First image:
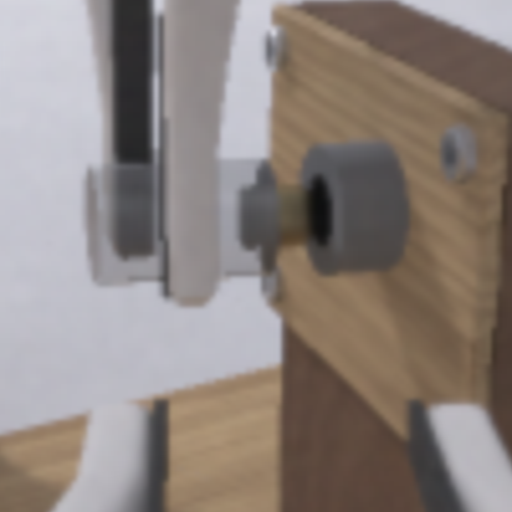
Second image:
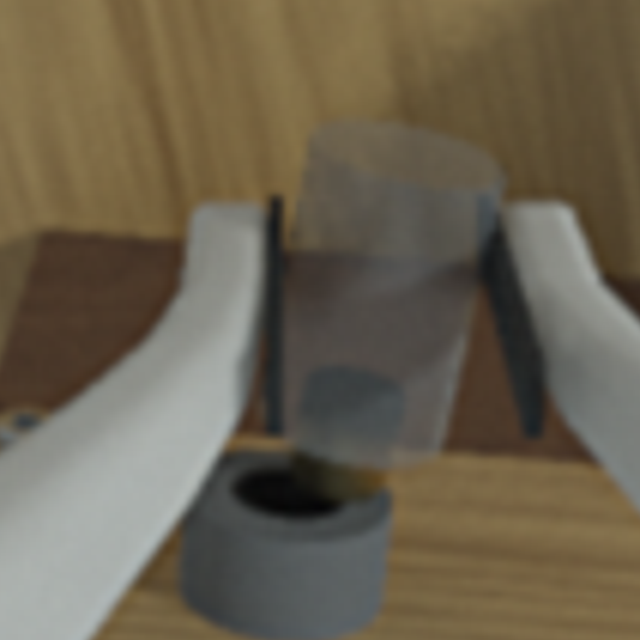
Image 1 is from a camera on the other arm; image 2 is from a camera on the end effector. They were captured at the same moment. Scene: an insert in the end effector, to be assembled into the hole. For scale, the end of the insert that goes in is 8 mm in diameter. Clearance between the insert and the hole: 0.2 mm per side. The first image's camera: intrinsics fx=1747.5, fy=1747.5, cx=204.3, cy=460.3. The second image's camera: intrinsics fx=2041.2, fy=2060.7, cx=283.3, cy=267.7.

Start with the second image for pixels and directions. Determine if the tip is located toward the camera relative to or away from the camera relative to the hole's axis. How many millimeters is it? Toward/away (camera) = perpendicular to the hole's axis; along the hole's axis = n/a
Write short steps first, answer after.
The second image: tip at [335, 481], hole at [289, 492]
The first image: tip at [306, 215], hole at [320, 210]
Let g be the gap along the axis, d the offset away from the second image's camera, and s the offset to the right in the second image
s ≈ 3.5 mm
In the second image it looks 1.2 mm out along the axis: 0.9 g + 0.44 d - 0.01 s = 1.2
In the first image it looks 0.4 mm across the axis (down is positive): 0.94 d - 0.35 s = 0.4
Solving: g = 0.5 mm, d = 1.7 mm
Answer: 1.7 mm away
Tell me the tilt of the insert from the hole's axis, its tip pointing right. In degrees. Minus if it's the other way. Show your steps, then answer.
Tip at [335, 481]
20 mm back along its center line: [387, 245]
If it were straight, that would be at [361, 241]
The difference has a component of 26.4 px right
At about 13.24 px/mm, that's 26.4 / 13.24 = 2.0 mm
Its back end leans asin(2.0 / 20) = 6° that way, so its tip points left
Answer: -6
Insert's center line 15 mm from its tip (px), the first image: [190, 220]
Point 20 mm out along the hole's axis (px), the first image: [165, 223]
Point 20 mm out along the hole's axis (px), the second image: [313, 250]
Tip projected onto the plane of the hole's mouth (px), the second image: [335, 487]
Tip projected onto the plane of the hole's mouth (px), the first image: [310, 214]
